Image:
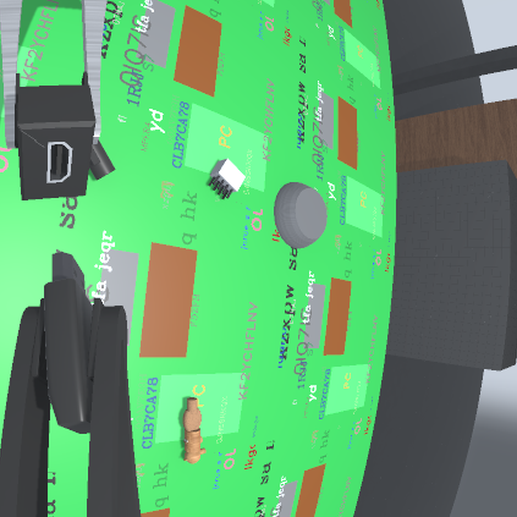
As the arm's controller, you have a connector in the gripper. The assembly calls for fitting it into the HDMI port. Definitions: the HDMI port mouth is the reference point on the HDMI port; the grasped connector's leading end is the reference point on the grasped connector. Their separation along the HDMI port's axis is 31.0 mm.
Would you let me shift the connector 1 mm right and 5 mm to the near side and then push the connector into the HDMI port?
No. Swing the connector's rear end 5° right and 3° to the far side, pivoting on its leading end. Twist it 21° clockwise, as seen from its rear end. Then make that move, and slide it straight in.
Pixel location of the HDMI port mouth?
x=59, y=162
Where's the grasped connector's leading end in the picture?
x=70, y=266
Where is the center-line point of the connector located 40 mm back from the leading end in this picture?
x=82, y=425
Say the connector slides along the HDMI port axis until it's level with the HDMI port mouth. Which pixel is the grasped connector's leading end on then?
x=58, y=175
